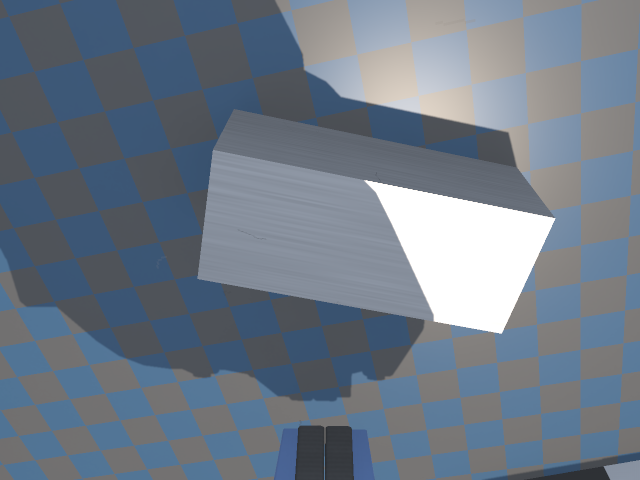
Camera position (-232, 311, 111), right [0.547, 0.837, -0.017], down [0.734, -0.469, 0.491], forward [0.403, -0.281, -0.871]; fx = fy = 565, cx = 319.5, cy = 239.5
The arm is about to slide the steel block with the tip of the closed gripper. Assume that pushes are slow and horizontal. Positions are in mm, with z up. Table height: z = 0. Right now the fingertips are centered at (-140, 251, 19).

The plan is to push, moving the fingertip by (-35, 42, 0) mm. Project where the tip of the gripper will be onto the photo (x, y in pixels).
(406, 262)

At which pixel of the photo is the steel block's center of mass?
(366, 220)

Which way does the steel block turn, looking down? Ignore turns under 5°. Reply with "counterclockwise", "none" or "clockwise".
counterclockwise

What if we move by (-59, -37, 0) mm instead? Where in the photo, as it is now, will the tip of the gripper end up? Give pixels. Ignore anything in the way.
(30, 351)

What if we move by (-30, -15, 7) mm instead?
(186, 420)

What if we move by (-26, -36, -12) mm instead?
(152, 401)
